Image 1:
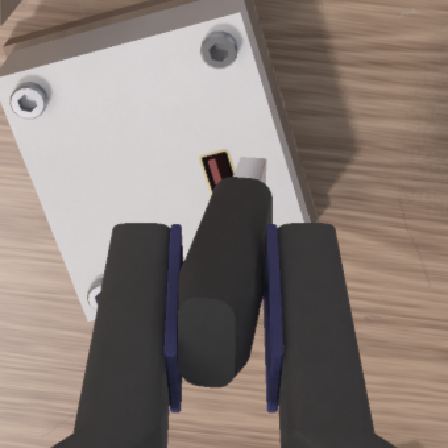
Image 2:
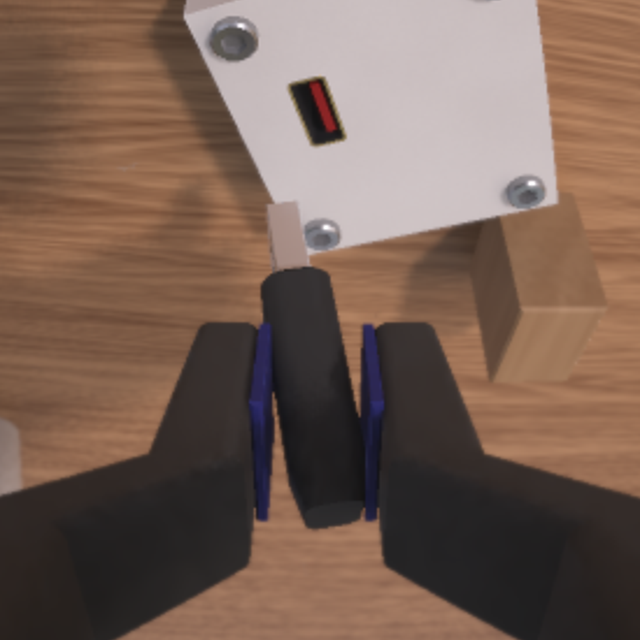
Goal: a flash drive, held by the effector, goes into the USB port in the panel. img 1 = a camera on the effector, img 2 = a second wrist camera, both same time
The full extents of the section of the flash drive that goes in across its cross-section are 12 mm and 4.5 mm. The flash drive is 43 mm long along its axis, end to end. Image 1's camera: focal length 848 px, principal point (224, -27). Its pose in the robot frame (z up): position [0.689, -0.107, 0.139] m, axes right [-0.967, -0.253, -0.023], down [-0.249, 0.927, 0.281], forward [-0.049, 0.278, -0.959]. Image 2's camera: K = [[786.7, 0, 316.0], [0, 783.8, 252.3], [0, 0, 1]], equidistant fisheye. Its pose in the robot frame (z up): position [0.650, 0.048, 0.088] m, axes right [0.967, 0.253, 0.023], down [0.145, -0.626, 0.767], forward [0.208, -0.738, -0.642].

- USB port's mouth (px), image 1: (222, 182)
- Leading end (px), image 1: (252, 190)
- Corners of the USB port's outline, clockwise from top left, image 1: (200, 157), (226, 150), (245, 208), (219, 214)
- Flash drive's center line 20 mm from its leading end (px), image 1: (235, 249)
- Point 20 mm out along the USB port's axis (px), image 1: (219, 245)
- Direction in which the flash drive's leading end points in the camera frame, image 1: [0.16, -0.17, 0.97]
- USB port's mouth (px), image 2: (317, 112)
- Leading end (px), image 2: (282, 226)
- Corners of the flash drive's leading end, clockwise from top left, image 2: (265, 203), (297, 199), (298, 247), (268, 251)
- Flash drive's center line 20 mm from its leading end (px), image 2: (304, 349)
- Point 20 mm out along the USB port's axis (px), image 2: (321, 209)
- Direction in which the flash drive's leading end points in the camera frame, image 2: [-0.16, -0.82, 0.55]
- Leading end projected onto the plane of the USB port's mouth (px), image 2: (283, 151)
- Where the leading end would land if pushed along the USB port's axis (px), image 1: (252, 145)
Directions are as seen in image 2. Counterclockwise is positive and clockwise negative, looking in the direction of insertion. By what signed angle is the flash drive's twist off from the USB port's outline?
-16.4°
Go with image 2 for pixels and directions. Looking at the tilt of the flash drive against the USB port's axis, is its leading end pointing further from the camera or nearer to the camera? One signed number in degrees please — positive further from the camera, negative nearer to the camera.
-6.1
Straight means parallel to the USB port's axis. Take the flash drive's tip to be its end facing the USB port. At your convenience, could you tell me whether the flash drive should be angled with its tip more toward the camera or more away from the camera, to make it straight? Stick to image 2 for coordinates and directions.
Away
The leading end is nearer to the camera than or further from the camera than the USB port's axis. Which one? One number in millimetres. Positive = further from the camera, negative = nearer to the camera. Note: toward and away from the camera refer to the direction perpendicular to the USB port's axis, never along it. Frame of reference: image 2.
7.9
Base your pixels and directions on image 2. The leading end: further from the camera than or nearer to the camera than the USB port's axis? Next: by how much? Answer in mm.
Further, 7.9 mm
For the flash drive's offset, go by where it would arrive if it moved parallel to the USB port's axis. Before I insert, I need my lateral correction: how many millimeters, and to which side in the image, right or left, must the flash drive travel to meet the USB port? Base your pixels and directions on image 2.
5.4 mm, right
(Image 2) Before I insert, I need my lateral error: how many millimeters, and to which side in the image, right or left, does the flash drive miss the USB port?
5.4 mm, left
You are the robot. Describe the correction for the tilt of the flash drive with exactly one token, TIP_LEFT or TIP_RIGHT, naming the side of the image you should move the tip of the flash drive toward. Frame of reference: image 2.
TIP_RIGHT
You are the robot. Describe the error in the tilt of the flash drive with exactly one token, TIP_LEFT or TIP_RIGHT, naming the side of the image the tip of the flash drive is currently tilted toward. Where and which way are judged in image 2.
TIP_LEFT
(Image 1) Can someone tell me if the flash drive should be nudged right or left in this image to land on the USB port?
It should be nudged left.
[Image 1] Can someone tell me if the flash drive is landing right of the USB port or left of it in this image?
It's landing right of it.
